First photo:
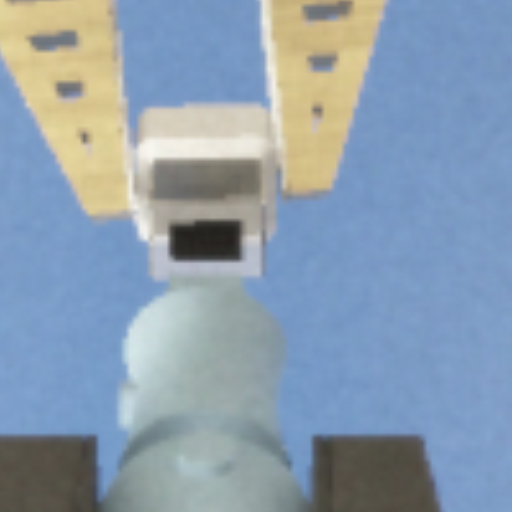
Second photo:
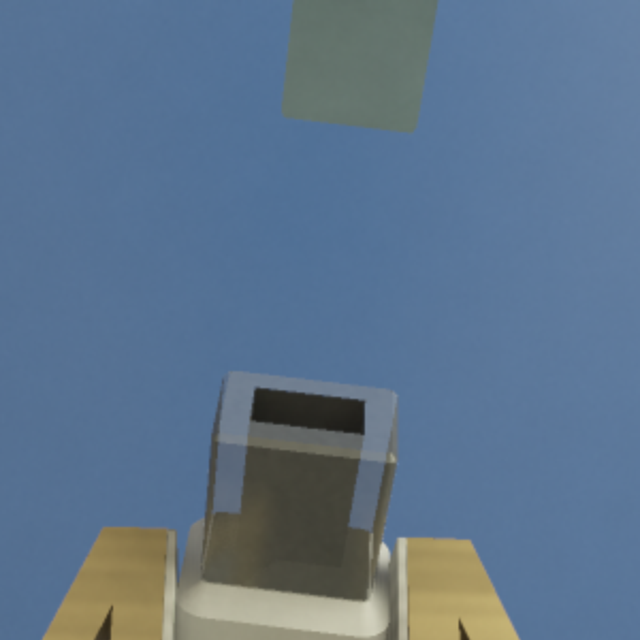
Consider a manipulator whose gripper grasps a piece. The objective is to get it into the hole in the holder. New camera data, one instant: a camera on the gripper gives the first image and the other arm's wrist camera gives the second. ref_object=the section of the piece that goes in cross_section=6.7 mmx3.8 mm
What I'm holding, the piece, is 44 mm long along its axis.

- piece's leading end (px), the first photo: (206, 290)
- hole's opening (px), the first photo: (206, 241)
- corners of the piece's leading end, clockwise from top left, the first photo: (168, 271), (244, 271), (243, 309), (168, 309)
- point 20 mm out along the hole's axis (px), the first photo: (206, 329)
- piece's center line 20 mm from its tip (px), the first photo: (205, 412)
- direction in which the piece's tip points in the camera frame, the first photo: [0.00, -0.59, 0.80]
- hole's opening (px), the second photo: (308, 410)
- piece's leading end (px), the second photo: (349, 116)
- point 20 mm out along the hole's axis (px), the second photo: (354, 76)
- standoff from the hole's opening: 19 mm
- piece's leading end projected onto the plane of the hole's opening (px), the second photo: (304, 438)
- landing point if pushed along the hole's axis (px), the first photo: (206, 209)
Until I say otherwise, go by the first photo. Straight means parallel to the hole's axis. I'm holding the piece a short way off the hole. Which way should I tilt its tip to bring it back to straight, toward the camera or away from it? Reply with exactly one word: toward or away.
away
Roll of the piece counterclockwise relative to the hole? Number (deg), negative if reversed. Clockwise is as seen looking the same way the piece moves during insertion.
-0.9
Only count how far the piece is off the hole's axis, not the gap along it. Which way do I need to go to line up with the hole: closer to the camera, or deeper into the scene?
Deeper into the scene.
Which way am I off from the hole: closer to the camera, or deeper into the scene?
Closer to the camera.
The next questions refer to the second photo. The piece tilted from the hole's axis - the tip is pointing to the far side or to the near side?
near side
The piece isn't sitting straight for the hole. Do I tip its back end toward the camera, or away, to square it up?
Toward
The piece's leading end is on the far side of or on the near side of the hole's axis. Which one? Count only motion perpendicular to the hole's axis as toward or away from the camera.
near side
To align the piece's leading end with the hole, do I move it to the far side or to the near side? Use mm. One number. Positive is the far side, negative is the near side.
3
